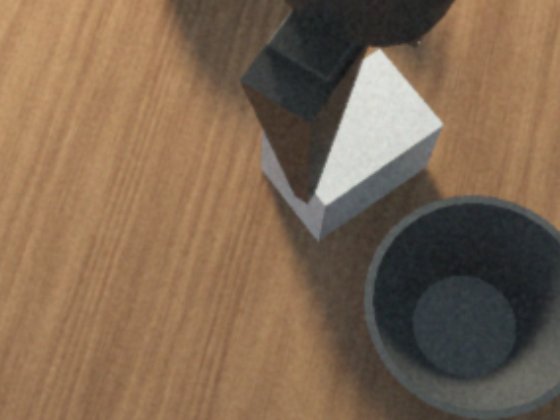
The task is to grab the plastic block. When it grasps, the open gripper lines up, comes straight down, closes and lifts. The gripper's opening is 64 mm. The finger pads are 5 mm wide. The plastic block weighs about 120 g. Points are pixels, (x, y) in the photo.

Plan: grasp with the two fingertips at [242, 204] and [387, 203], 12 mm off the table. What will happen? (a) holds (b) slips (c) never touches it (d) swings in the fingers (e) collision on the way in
b
